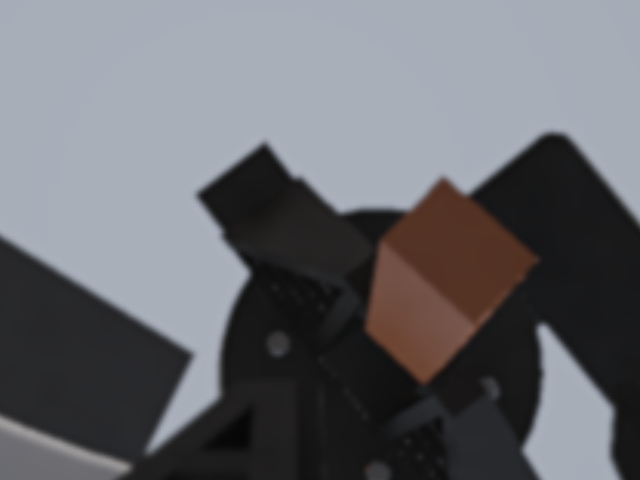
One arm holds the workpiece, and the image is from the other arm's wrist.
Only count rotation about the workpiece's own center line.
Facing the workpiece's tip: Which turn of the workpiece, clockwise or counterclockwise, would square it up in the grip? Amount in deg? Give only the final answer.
clockwise, 9°
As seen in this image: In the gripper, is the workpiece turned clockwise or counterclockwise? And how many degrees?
counterclockwise, 9°
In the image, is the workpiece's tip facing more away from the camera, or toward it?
toward
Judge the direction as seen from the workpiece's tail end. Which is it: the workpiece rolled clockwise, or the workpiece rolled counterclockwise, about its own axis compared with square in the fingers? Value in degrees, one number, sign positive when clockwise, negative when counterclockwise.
9
